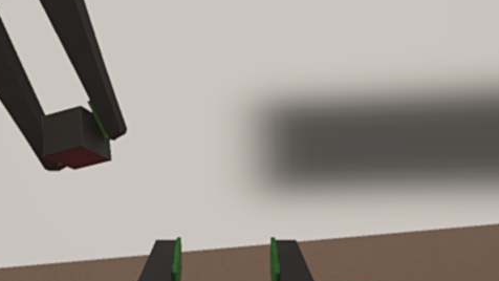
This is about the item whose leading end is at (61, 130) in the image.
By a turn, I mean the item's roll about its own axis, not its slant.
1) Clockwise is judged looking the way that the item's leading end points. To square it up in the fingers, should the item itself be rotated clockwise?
yes
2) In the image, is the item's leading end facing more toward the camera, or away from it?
toward
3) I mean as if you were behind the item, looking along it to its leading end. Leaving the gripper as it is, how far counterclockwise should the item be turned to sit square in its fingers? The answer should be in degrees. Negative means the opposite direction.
-16
